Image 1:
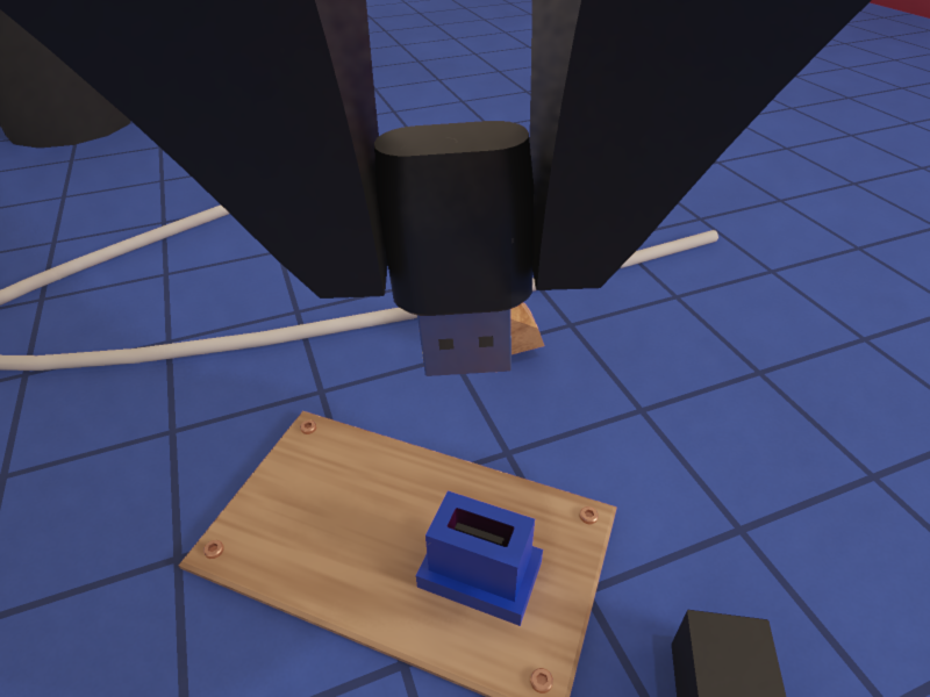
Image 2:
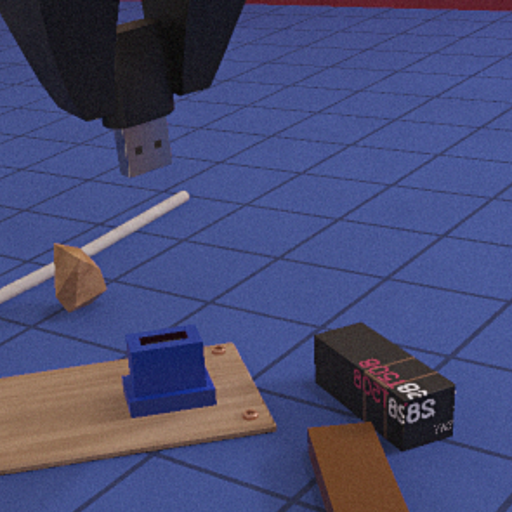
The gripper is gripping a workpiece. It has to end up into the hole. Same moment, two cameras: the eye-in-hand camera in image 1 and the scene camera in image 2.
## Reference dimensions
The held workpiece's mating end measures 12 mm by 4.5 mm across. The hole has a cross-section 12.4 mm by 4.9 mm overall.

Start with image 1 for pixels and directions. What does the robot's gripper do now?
Swing the workpiece's rear end 3° right, pivoting on its lower end. Twist it 23° clockwise, as seen from its rear end. Move the workpiece 2.0 mm right and 3.3 mm away from the camera. Then push it straight in.
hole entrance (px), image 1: [480, 527]
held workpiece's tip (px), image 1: [468, 364]
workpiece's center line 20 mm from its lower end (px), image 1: [458, 239]
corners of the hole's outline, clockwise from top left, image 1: [455, 507], [515, 526], [507, 548], [446, 527]
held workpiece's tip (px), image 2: [146, 169]
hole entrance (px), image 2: [163, 338]
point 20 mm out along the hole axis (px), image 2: [156, 265]
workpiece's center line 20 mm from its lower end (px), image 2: [133, 83]
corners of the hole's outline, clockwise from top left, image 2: [138, 337], [185, 330], [189, 338], [141, 345]
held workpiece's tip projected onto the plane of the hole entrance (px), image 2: [163, 344]
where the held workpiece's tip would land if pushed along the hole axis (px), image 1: [470, 542]
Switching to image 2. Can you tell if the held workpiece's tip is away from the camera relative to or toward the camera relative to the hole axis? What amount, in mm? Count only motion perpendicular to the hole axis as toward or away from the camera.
3.8 mm toward
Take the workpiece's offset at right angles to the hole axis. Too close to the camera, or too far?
Too close.
